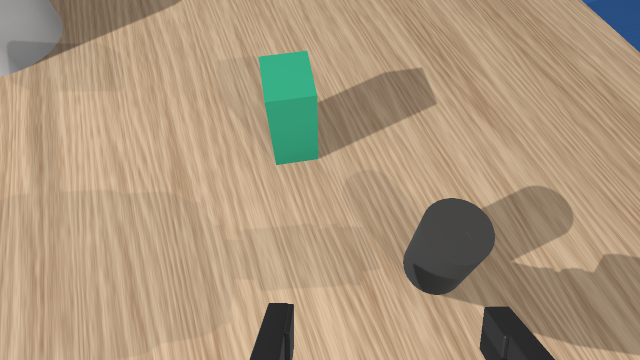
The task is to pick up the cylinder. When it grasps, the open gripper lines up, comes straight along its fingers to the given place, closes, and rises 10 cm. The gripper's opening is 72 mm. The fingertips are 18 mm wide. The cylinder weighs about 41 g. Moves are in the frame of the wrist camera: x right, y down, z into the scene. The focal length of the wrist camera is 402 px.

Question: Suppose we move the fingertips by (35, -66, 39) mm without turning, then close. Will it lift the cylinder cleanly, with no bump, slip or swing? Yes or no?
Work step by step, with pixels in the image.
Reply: Open fingertips: (371, 158) and (521, 160)
Their height above the table: 63 mm
Way in: clear.
Between the pads: nothing. They close 10 mm to the side of it.
Answer: No
